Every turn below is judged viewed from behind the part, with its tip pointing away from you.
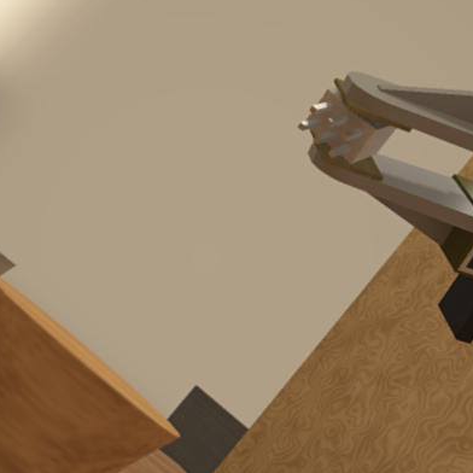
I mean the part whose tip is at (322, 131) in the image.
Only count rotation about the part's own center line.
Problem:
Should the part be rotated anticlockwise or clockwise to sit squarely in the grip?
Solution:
clockwise

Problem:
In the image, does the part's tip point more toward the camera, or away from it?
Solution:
toward
